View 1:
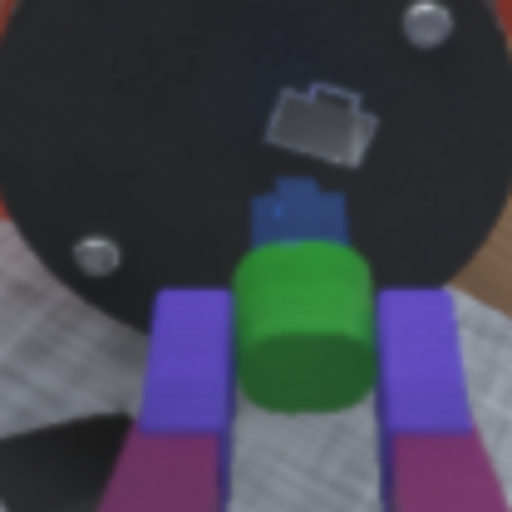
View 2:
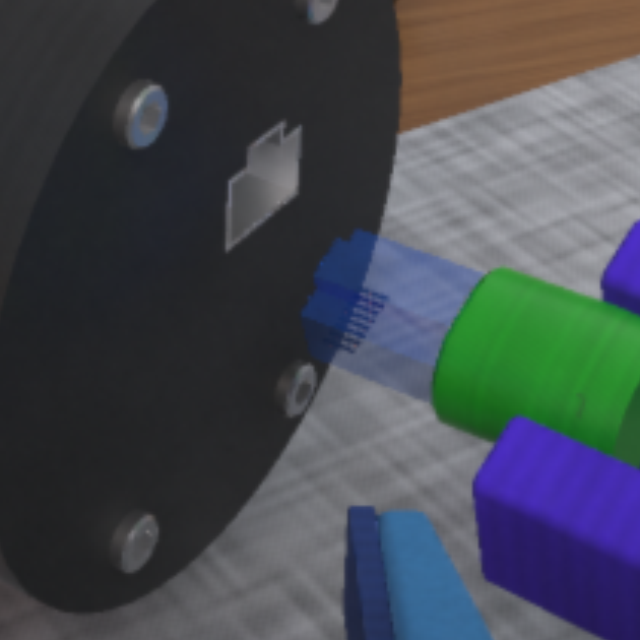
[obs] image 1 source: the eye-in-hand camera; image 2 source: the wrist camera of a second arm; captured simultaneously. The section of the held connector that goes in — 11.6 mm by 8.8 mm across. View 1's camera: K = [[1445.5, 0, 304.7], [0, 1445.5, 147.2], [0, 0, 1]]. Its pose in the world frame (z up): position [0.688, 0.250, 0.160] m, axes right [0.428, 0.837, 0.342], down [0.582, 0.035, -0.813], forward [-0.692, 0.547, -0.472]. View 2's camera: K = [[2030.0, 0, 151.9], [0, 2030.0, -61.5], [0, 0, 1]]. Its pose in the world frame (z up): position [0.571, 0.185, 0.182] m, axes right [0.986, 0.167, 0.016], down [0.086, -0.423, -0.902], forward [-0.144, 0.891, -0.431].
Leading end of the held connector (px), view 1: (298, 215)
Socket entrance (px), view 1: (321, 129)
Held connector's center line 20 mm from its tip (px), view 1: (303, 305)
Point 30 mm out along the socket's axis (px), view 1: (327, 259)
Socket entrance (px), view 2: (263, 187)
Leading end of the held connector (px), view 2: (332, 291)
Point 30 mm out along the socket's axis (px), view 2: (539, 295)
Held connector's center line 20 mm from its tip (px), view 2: (517, 360)
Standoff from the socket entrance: 9 mm
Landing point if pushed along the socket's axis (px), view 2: (259, 261)
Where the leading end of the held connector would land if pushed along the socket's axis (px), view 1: (297, 181)

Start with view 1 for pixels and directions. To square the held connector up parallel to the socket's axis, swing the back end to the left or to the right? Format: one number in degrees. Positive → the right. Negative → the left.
-1

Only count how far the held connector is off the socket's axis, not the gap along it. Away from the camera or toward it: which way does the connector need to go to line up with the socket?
toward

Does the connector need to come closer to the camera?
Yes.

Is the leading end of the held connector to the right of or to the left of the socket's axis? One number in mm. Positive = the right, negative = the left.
-3

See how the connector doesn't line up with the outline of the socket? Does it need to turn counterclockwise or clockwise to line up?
clockwise
